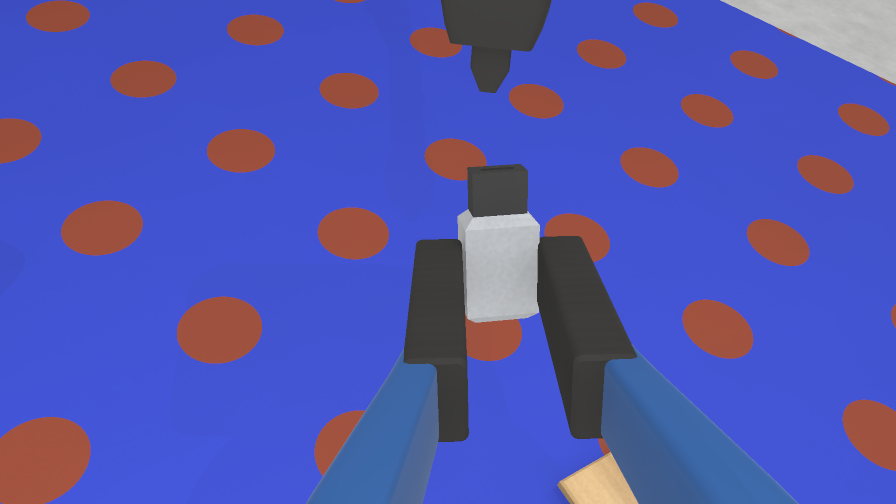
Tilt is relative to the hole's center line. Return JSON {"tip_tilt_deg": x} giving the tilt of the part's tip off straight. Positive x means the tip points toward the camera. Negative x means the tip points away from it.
{"tip_tilt_deg": -4}

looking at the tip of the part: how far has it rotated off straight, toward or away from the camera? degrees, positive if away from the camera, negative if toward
+4°

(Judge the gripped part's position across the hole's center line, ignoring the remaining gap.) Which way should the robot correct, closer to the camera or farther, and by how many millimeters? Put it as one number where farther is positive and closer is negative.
+16.5 mm

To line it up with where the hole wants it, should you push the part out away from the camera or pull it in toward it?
Push out

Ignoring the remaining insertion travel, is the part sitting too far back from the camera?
No.

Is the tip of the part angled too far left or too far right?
Too far left

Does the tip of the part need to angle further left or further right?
Further right

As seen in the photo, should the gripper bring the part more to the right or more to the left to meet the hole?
It should bring it more to the right.
